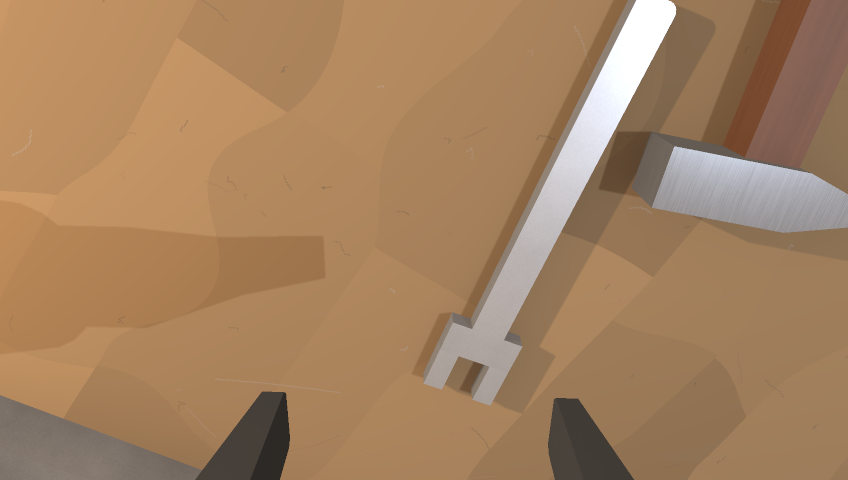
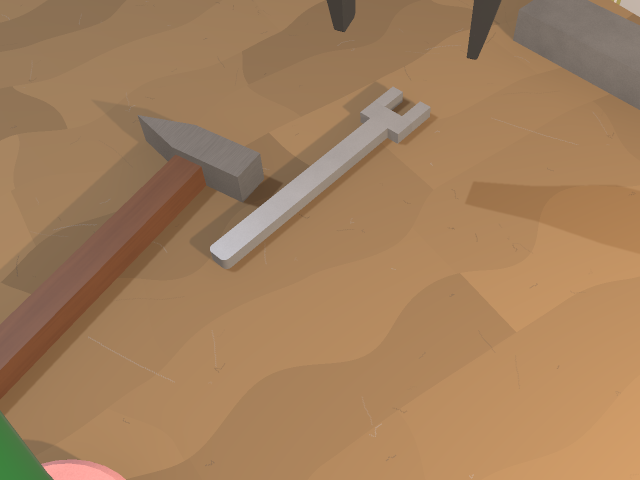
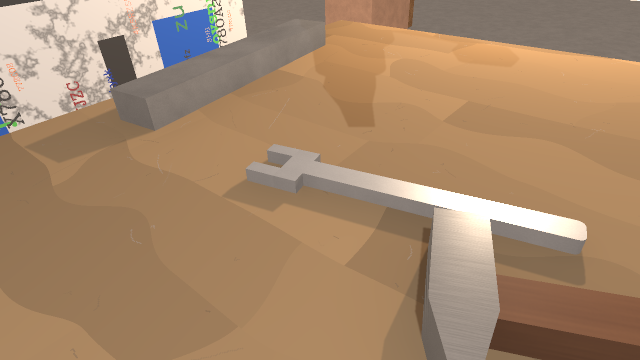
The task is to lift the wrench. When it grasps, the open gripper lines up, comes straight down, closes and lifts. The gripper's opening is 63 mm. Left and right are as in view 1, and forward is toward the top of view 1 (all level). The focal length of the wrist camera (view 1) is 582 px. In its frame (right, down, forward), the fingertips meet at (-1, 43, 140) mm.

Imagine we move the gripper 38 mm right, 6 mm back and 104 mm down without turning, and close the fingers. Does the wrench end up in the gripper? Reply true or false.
true
